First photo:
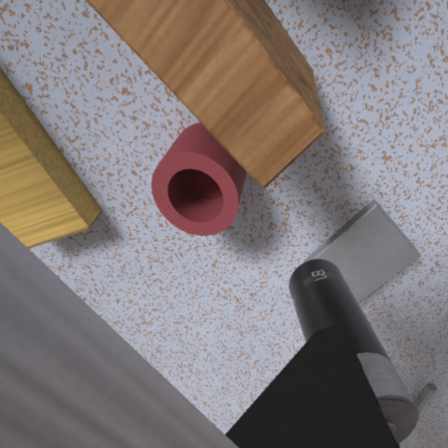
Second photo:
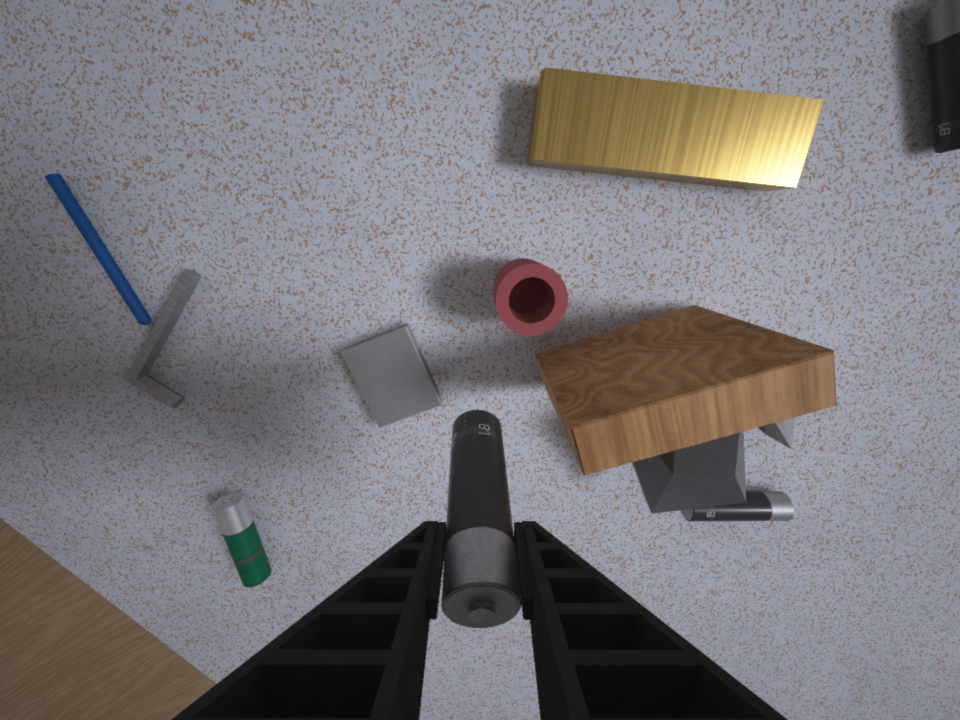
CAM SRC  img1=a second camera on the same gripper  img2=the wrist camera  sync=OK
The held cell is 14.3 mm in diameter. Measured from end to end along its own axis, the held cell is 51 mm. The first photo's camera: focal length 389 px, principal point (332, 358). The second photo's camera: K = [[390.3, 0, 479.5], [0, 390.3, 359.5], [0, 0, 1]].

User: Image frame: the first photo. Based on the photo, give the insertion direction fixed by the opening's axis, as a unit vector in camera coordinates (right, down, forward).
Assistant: [-0.07, -0.70, 0.71]

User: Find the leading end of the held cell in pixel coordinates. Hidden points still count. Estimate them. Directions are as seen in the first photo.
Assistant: (315, 283)

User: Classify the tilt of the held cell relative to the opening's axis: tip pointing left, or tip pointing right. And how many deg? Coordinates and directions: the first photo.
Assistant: 8° left

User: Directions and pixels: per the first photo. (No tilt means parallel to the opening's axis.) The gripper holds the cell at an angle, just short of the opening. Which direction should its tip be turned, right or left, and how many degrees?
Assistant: Right, 8 degrees

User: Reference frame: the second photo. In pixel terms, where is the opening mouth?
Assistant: (531, 300)

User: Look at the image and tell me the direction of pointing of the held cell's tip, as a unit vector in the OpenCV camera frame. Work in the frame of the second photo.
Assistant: [-0.02, -0.48, 0.88]

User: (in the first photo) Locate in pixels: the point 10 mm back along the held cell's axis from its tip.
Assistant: (324, 303)

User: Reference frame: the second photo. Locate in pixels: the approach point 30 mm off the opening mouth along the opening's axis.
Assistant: (545, 317)

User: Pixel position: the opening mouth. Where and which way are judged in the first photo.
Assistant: (195, 196)

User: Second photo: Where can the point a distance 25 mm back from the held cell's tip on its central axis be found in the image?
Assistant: (478, 496)

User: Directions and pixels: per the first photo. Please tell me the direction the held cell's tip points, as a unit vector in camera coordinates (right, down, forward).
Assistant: [-0.24, -0.62, 0.75]

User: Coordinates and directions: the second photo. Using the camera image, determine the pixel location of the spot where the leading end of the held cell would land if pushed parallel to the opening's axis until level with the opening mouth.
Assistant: (477, 380)

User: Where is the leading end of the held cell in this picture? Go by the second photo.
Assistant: (476, 428)

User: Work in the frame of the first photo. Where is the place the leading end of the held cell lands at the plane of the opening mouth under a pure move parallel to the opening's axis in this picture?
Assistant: (310, 216)

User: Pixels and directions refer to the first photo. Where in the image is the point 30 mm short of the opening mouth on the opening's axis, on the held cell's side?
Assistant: (175, 243)

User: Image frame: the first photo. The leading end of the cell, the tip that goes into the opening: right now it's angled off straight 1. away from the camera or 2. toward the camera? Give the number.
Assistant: 1

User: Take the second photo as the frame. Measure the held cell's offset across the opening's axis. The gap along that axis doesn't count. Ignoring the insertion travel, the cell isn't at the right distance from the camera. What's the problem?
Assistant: It's too far from the camera.

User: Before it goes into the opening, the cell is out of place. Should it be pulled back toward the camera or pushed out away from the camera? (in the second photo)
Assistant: Pulled back
